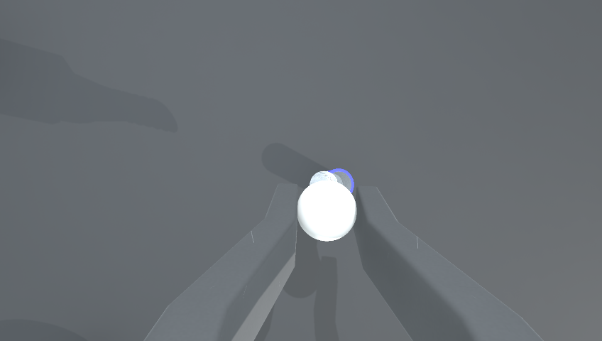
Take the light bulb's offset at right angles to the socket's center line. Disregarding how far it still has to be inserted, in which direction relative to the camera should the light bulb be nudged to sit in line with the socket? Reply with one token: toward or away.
away

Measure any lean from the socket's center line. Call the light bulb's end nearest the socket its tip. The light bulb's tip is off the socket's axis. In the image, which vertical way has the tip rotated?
Up

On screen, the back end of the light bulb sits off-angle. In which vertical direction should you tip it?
Up

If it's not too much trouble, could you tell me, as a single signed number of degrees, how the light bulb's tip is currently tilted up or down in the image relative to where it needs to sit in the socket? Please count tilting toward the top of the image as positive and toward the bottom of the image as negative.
+23°

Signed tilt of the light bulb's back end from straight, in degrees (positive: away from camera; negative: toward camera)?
-18°
